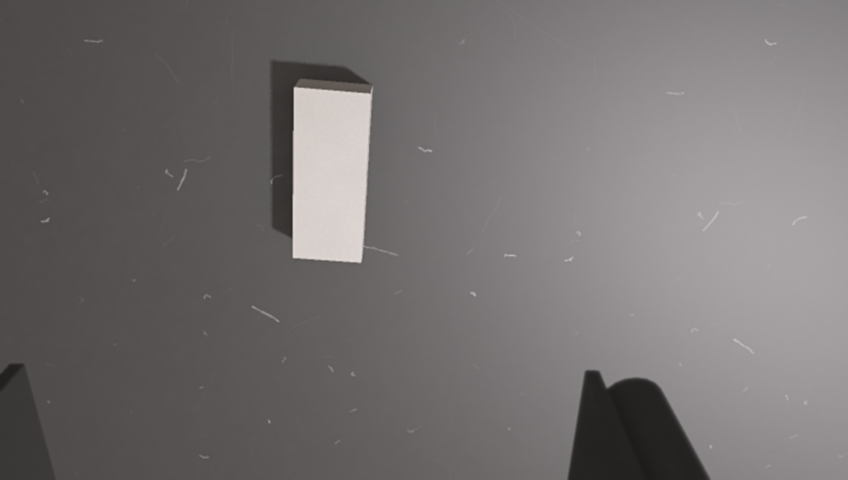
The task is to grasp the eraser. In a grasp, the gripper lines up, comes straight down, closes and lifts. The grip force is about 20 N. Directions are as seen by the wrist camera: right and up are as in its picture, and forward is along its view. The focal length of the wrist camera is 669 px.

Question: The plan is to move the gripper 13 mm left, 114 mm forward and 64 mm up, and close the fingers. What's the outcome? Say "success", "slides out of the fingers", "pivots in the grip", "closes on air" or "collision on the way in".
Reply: success

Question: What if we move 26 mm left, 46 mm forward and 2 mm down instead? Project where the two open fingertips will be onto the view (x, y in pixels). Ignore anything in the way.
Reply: (46, 373) and (378, 377)

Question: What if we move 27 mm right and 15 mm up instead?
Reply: (278, 311) and (797, 319)

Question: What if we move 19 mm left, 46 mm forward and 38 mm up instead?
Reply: (86, 156) and (416, 164)
